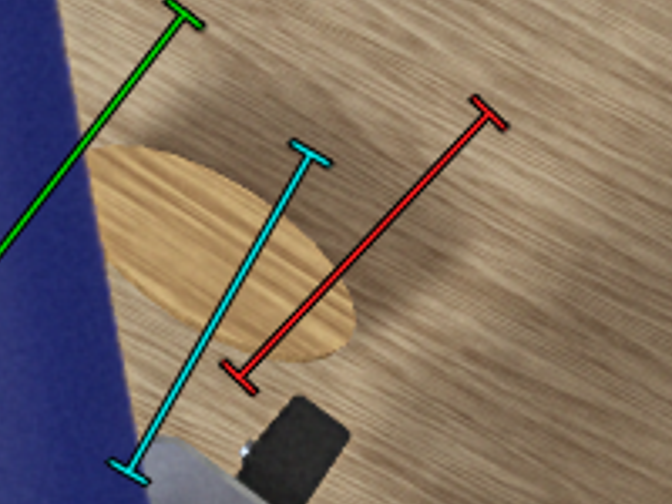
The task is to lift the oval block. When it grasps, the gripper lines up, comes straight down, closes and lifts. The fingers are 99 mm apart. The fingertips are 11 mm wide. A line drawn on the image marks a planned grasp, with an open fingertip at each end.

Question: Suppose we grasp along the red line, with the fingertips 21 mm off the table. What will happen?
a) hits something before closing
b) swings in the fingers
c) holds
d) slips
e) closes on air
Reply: d
